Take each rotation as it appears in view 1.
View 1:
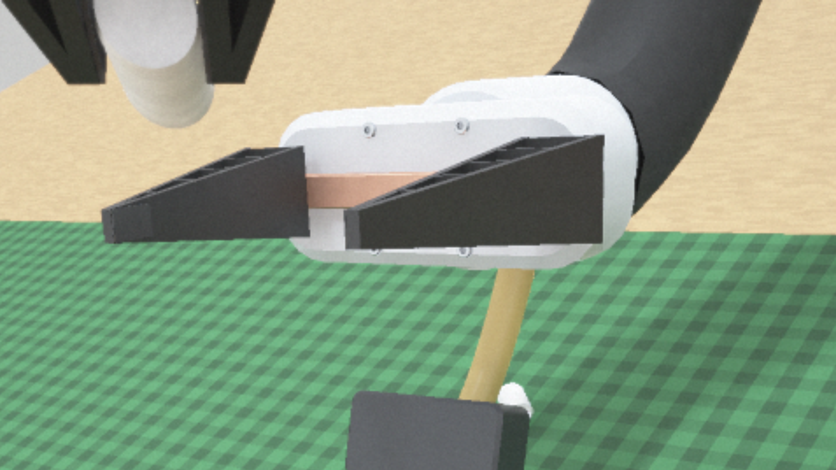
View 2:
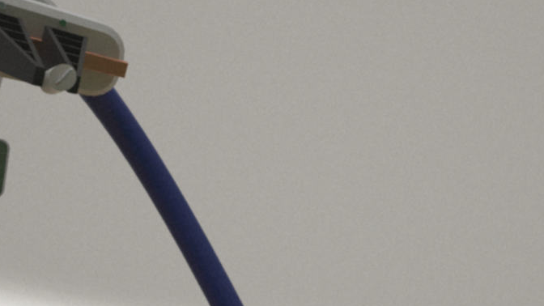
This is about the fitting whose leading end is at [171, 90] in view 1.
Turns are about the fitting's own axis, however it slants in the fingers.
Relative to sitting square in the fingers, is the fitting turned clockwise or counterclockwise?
counterclockwise
